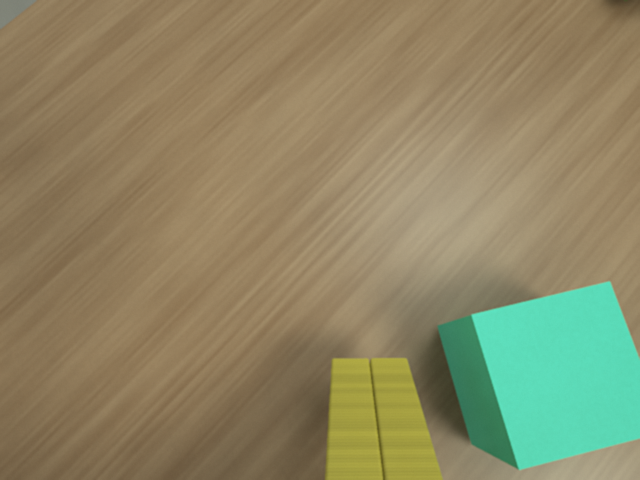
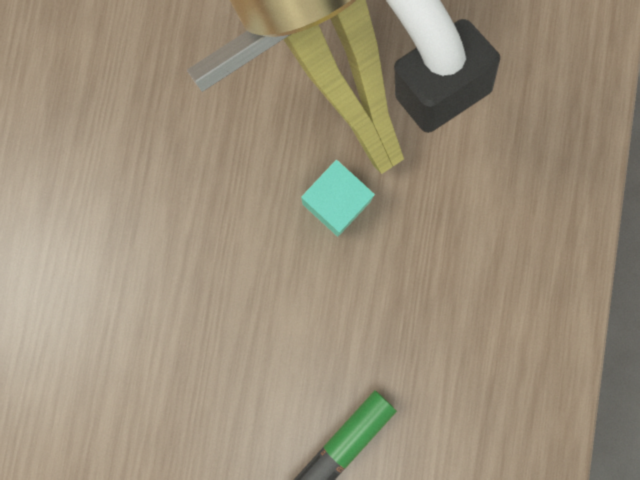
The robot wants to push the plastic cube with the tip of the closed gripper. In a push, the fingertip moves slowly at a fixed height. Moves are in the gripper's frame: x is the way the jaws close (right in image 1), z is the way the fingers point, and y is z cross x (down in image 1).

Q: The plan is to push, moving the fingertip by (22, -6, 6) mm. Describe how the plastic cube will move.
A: It slides, and turns clockwise by about 10° (seen from above).

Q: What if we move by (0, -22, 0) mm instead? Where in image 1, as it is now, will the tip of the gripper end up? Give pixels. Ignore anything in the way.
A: (374, 289)

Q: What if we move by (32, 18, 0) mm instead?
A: (508, 432)
